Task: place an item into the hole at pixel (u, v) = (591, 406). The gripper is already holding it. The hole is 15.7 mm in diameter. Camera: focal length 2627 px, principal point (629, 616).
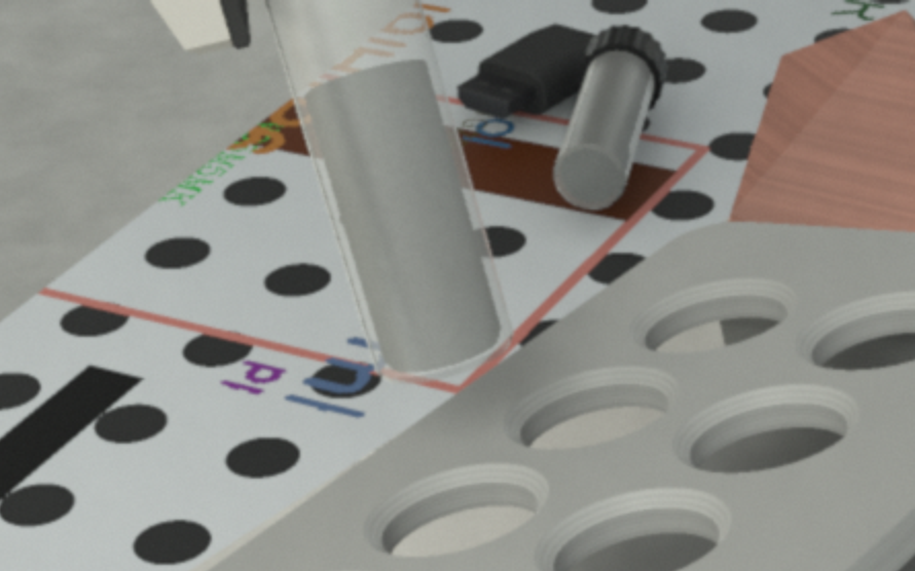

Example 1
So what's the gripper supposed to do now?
Swing the item's rear end 7 degrees toward the viewer, pivoting on its tip. Move the item 12.8 mm to the right and 3.7 mm away from the viewer. Then push it straight in.
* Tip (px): (447, 360)
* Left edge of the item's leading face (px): (385, 377)
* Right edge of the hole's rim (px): (665, 386)
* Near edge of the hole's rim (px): (601, 436)
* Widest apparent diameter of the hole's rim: 153 px
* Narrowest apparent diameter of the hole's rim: 62 px

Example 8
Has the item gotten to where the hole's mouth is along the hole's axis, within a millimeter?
No
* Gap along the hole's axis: 10.4 mm
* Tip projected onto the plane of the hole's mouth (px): (472, 452)
